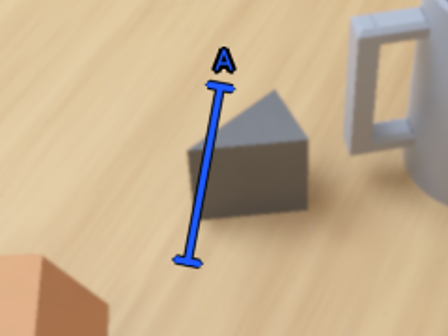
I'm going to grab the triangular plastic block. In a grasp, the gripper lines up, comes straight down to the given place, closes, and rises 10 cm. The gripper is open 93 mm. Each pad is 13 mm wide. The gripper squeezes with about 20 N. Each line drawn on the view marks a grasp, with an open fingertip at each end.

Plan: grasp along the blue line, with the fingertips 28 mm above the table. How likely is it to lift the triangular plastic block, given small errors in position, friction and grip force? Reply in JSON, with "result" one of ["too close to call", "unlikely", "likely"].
{"result": "likely"}
